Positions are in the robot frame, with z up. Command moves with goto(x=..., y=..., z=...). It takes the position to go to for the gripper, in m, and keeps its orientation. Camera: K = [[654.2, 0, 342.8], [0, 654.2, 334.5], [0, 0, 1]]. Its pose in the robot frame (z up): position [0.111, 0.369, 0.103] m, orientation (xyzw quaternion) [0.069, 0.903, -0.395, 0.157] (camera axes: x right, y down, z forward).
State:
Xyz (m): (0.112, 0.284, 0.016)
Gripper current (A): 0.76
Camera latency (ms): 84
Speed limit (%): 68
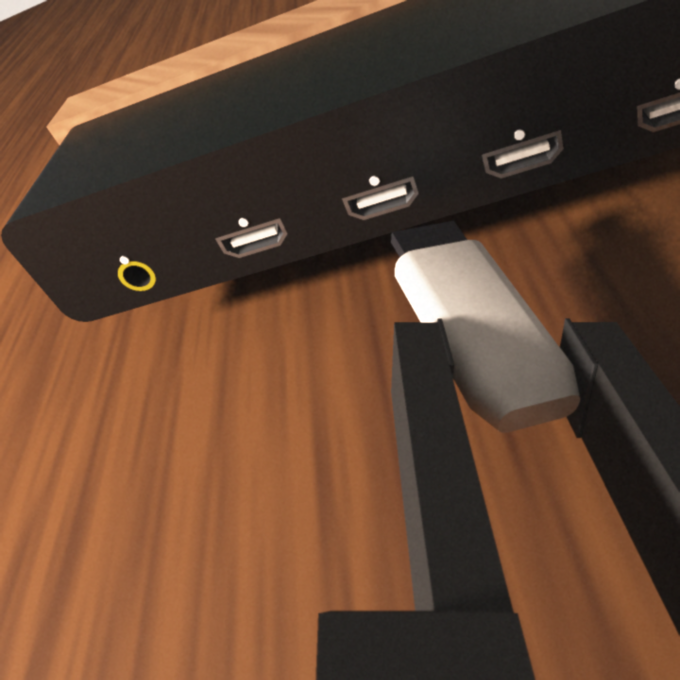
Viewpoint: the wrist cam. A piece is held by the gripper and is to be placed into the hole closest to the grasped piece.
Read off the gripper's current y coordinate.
0.284

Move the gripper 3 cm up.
goto(x=0.112, y=0.284, z=0.046)

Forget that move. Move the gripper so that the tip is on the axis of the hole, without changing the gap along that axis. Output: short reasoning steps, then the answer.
Now at (0.112, 0.284, 0.016)
Move by (0.007, 0.000, 0.005)
x: 0.112 + 0.007 = 0.119
y: 0.284 + 0.000 = 0.284
z: 0.016 + 0.005 = 0.021
Final answer: goto(x=0.119, y=0.284, z=0.021)
